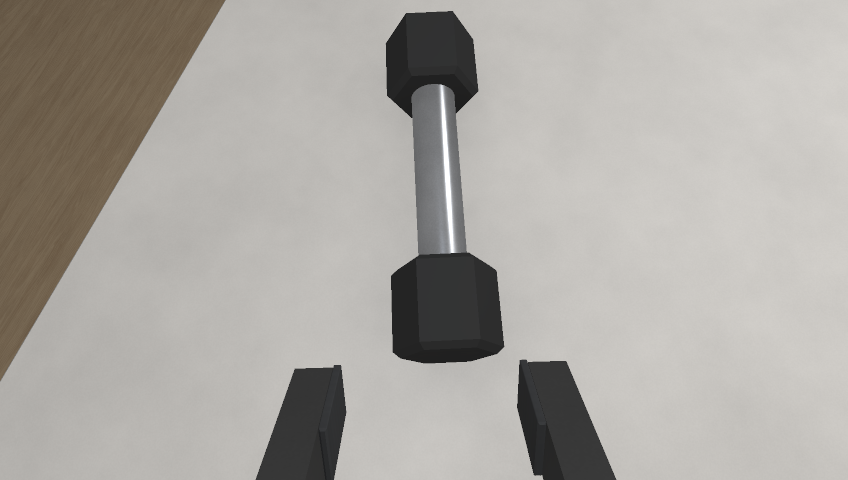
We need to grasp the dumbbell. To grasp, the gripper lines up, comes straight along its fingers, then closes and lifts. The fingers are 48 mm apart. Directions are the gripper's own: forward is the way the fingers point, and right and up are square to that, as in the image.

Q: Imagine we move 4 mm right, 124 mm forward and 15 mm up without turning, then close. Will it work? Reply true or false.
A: false

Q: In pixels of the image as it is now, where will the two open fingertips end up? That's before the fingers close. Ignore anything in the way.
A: (384, 194) and (483, 191)
